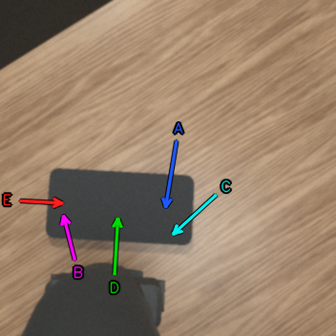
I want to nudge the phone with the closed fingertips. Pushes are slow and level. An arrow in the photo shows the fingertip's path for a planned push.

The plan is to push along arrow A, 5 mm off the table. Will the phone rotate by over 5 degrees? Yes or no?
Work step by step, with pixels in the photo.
The push goes from (176, 141) to (165, 206).
In the photo, it goes mostly down.
The center of mass is at (120, 206).
The push's line passes right of the center of mass.
Pushing down, right of the center of mass, turns it clockwise.
Answer: Yes
